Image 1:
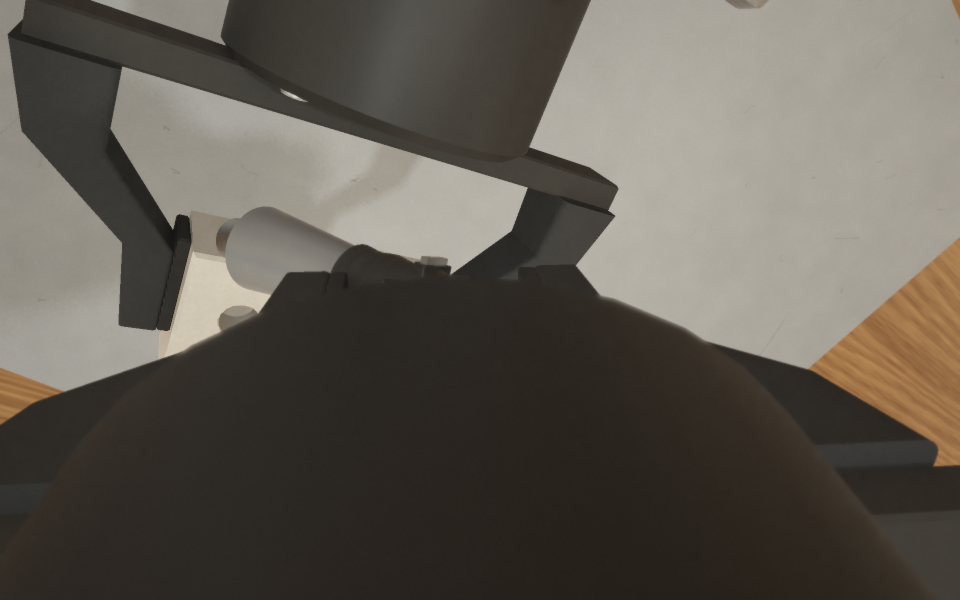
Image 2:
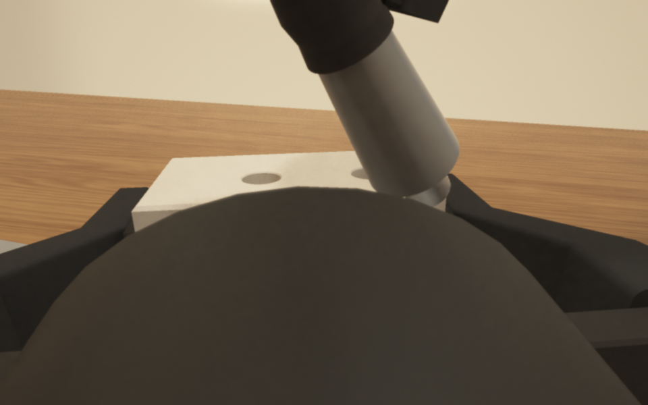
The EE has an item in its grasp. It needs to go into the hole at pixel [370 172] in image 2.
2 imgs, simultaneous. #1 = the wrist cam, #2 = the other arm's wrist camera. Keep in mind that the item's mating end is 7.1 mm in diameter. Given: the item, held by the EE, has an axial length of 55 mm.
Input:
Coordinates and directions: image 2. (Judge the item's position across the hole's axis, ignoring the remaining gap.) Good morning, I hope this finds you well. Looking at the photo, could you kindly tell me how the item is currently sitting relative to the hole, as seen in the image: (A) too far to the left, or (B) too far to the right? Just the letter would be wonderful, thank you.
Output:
B
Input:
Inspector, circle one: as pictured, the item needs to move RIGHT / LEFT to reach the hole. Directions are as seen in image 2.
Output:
Left
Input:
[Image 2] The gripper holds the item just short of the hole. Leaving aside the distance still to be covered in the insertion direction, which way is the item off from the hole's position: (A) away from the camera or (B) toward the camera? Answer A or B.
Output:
B
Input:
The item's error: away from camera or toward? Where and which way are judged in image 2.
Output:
Toward the camera.
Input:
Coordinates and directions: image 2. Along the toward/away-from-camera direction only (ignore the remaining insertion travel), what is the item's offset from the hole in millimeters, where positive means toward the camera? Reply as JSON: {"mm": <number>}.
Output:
{"mm": 16.2}
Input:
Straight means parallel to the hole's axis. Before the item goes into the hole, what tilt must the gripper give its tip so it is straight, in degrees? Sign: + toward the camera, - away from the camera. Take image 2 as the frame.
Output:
+27.7°
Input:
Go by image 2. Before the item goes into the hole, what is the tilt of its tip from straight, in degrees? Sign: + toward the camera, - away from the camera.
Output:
-27.7°
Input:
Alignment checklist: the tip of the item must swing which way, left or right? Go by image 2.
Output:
left
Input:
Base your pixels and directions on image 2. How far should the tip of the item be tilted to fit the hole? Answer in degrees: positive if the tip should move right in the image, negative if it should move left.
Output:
-23.8°
